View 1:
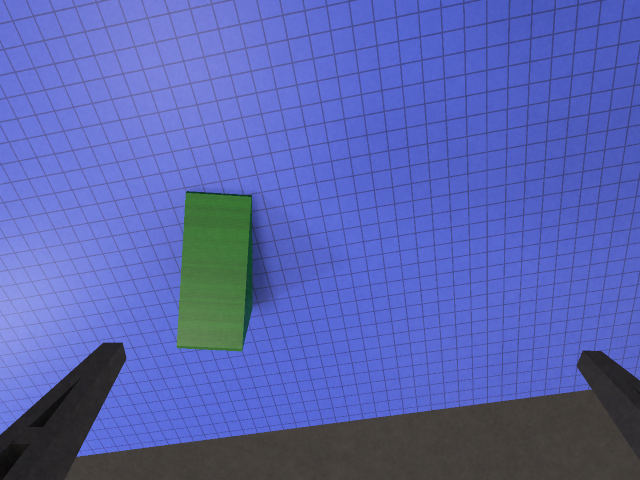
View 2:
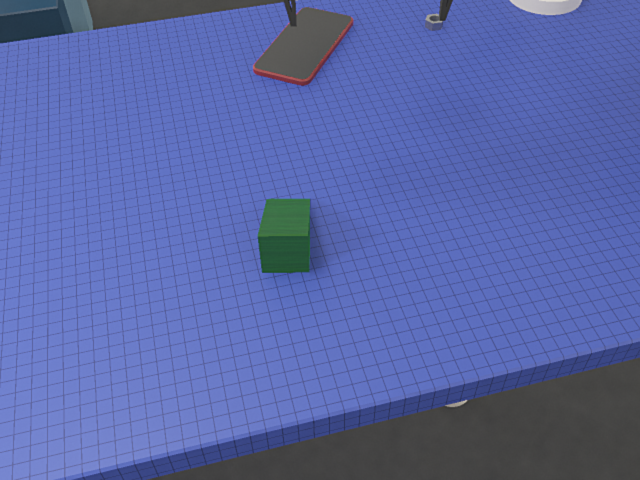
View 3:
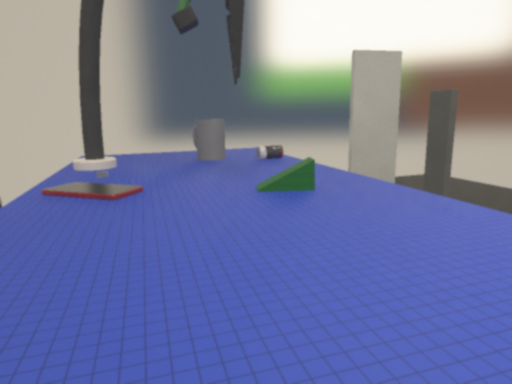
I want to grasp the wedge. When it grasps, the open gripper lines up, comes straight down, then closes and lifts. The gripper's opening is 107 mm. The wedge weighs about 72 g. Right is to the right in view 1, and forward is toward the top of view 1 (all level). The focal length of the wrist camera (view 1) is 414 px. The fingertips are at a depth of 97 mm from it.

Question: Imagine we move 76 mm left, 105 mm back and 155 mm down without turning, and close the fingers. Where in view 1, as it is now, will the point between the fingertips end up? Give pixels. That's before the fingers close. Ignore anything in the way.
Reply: (219, 313)

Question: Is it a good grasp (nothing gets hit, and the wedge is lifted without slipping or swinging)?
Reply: Yes.

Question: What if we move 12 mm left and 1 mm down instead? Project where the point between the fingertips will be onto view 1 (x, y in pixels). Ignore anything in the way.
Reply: (303, 353)

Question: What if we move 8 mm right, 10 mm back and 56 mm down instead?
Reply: (364, 268)

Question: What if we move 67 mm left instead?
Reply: (68, 355)

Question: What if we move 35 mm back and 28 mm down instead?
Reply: (343, 375)
